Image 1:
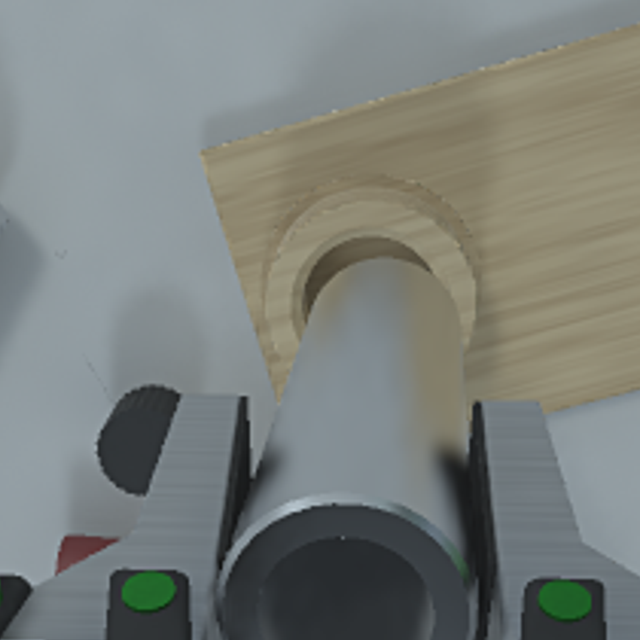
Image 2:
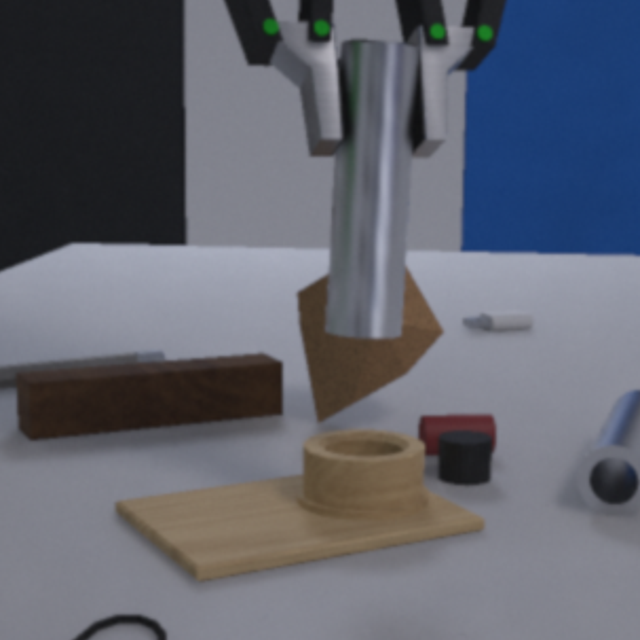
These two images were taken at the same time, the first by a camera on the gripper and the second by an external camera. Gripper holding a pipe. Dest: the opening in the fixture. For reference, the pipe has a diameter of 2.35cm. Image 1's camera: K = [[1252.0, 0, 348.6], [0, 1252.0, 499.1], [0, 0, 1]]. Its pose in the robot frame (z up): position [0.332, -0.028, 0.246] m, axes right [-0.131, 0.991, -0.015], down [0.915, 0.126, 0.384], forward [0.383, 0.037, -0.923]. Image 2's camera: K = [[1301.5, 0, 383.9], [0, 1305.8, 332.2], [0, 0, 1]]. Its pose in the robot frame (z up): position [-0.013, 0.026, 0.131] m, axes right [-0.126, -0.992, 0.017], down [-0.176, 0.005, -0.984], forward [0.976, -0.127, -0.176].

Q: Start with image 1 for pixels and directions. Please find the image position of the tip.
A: (384, 334)

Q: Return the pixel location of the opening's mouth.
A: (371, 308)

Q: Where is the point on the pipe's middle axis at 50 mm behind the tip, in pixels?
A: (367, 457)

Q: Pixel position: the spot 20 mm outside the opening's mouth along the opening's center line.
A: (371, 337)

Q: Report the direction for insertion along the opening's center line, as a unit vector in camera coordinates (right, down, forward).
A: [0.01, -0.38, 0.92]

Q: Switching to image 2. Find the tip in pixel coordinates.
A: (363, 332)

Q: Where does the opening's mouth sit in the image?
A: (363, 444)

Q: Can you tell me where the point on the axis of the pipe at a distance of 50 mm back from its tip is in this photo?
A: (372, 169)

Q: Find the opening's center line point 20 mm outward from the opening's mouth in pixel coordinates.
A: (364, 382)

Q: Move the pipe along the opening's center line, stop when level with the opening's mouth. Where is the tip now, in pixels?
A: (361, 448)

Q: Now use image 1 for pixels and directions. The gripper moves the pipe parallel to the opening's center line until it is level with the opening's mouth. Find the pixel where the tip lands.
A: (382, 280)

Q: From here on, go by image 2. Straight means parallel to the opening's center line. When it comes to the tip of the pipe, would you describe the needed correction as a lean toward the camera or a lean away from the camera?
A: Away

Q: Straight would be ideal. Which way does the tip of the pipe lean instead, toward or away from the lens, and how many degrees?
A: Toward the lens, 2°

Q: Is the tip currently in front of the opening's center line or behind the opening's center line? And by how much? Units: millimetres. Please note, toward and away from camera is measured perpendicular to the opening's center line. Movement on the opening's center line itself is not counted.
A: In front, 5.5 mm

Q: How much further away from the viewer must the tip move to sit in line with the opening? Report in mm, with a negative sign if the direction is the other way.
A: 5.5
